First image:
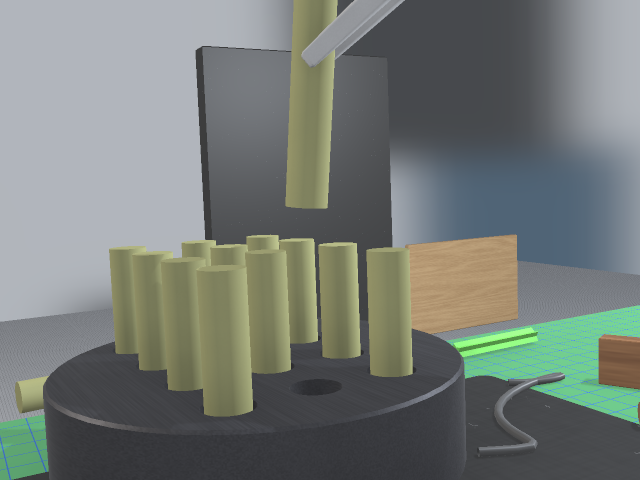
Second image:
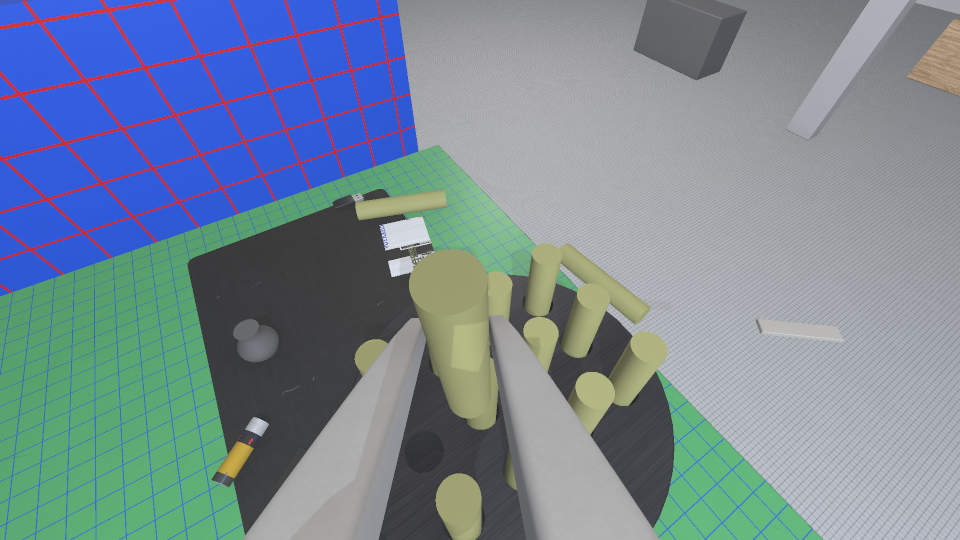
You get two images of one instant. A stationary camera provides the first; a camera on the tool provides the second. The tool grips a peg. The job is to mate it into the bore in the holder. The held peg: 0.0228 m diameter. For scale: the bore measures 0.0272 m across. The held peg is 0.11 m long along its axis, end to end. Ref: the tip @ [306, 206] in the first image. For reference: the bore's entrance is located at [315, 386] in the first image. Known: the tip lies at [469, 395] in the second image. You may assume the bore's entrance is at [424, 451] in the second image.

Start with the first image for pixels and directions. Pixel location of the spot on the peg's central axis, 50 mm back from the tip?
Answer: [310, 112]
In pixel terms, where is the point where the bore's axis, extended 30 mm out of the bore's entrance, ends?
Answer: [313, 328]
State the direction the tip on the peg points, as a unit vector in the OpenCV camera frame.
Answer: [-0.05, 0.99, 0.12]
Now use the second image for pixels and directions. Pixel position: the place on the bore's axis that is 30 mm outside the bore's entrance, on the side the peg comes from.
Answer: [418, 438]
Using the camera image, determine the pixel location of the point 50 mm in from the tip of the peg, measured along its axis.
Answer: [462, 359]
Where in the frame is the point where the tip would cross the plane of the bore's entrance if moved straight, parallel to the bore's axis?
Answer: [472, 445]
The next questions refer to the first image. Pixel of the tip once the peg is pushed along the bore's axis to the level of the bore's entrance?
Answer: [312, 369]
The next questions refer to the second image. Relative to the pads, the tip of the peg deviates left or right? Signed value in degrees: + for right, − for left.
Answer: 3
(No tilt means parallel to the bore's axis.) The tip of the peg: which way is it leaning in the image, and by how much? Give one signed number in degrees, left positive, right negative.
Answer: -3°
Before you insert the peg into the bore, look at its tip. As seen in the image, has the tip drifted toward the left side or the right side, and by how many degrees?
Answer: The right side, 3 degrees
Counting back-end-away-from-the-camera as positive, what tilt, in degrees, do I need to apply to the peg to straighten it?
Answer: 4 degrees
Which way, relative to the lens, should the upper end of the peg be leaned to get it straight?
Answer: Away from the lens
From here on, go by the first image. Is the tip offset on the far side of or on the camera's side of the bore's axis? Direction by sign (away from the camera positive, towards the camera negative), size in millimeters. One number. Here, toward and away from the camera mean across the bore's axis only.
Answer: 33
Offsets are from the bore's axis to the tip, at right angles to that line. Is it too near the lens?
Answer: No
